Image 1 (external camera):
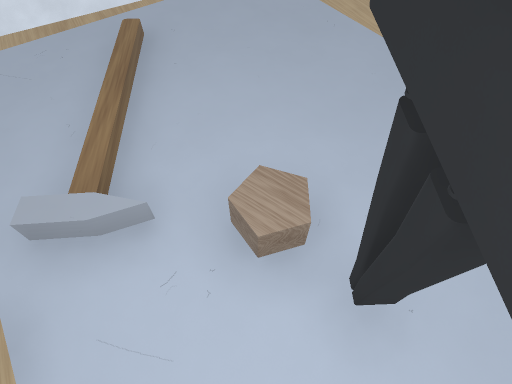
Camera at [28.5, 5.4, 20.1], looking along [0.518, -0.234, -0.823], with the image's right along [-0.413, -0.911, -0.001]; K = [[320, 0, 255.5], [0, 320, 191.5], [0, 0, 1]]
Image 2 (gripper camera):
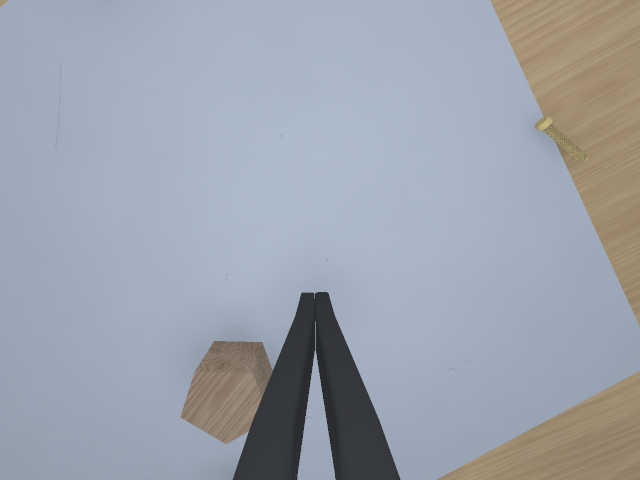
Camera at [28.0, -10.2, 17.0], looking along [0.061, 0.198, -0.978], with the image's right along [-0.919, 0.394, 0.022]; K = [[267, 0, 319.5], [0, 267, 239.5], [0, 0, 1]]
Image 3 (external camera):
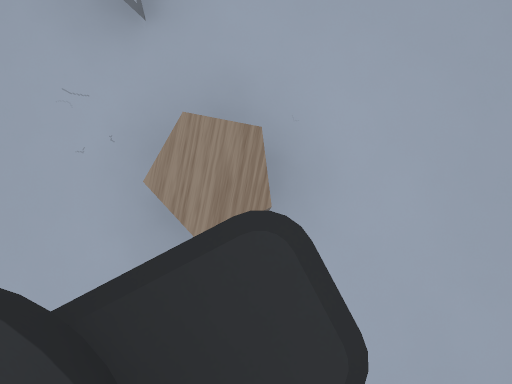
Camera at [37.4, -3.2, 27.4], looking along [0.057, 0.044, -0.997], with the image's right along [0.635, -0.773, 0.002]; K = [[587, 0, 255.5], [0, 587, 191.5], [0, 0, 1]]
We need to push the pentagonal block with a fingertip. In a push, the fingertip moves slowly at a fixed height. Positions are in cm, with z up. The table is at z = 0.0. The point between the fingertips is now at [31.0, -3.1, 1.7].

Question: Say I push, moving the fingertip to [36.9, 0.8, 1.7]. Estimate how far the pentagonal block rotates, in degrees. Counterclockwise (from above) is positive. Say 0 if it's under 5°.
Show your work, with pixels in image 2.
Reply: The push goes from [314, 309] to [257, 392].
In image 2, it goes mostly down.
The center of mass is at [232, 386].
The push's line passes right of the center of mass.
Pushing down, right of the center of mass, turns it clockwise.
Answer: -16

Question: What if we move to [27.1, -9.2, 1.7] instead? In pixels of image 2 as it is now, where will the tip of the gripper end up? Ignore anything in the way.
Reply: [336, 193]

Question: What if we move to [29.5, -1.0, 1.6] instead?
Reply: [350, 328]

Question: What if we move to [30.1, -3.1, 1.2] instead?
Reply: [327, 300]

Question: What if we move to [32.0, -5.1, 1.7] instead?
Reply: [287, 288]

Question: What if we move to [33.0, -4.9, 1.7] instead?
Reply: [273, 298]
